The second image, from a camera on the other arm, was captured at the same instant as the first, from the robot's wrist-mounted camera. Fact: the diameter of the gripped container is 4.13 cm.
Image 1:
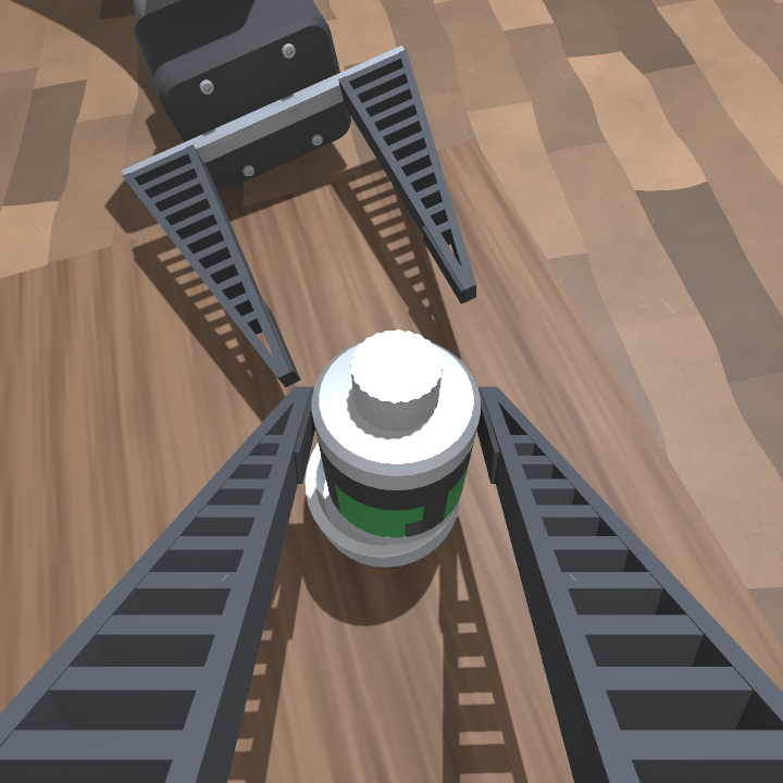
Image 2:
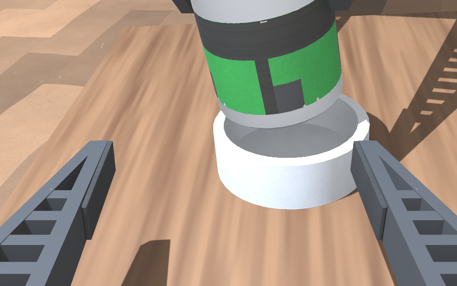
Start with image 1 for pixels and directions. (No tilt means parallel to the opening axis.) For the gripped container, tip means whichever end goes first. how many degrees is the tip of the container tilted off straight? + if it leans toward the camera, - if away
+6°
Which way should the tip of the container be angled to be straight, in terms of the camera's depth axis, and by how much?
Away from the camera, 6°
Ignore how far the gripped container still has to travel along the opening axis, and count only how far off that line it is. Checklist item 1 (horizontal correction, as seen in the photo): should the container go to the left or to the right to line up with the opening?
Left
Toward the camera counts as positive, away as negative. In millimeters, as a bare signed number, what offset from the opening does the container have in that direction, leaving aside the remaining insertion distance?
5.1
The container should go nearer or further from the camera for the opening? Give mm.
Further, 5.1 mm.
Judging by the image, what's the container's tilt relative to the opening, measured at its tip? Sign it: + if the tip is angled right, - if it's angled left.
-6°
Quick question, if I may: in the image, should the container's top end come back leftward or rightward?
It should come back 6° leftward.
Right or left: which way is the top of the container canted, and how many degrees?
Right, 6 degrees
